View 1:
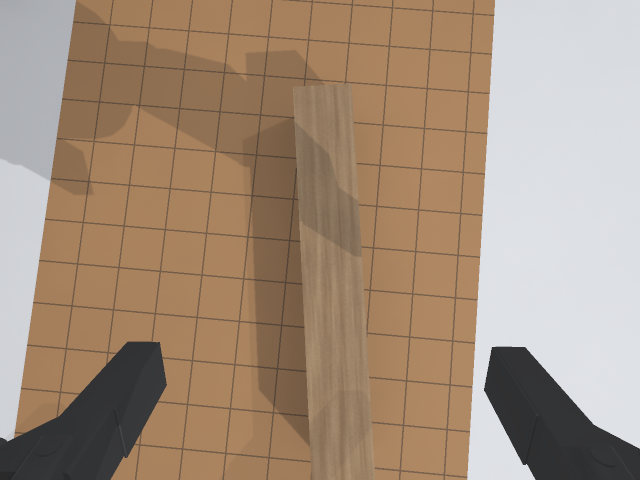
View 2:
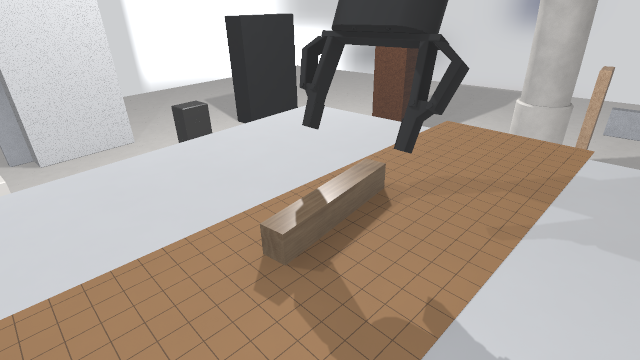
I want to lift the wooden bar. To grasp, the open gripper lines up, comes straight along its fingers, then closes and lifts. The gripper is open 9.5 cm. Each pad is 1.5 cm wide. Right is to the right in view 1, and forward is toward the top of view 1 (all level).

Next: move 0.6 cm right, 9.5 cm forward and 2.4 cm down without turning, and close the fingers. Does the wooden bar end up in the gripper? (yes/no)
no

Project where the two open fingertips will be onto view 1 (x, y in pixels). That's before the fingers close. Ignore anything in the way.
[212, 88] and [468, 90]

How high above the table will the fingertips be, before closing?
4.9 cm

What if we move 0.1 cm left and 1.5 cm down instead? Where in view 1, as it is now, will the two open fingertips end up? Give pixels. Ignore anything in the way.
[178, 353] and [465, 357]

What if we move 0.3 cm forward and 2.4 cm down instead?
[192, 340] and [460, 344]

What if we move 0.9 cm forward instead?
[164, 334] and [486, 338]

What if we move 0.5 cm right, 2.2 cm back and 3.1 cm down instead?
[210, 405] and [469, 409]
